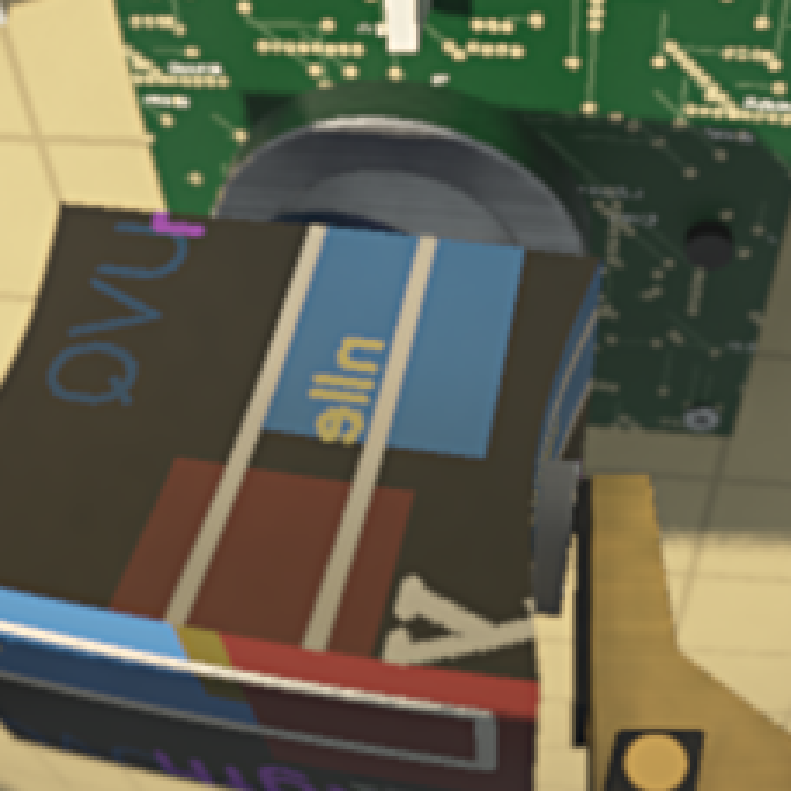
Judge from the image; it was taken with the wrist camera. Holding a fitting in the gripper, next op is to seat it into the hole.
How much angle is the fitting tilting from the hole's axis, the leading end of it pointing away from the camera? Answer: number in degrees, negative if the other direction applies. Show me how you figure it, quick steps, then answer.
If it were straight, the fitting would be seen about 50° from end-on
It's seen about 49° from end-on
Its back end leans 50 - 49 = 1° toward the camera, so its leading end points away from the camera
Answer: 1
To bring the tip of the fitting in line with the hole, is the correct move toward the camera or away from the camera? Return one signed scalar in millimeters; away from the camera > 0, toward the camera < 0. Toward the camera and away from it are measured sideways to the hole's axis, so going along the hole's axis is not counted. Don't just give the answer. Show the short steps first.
Leading end at (347, 308), hole at (395, 271)
Gap along the axis ≈ 12.7 mm
Pushed straight in, it lands at (369, 225)
Its miss has a component of 38.1 px toward the camera
Scale that way ≈ 5.93 px/mm
Offset = 38.1 / 5.93 = 6.4 mm
Answer: 6.4
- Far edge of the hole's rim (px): (375, 347)
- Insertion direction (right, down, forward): [0.06, -0.76, 0.65]
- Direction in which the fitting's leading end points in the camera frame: [0.11, -0.73, 0.67]
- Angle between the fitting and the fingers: 7°
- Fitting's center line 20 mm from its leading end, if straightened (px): (309, 462)
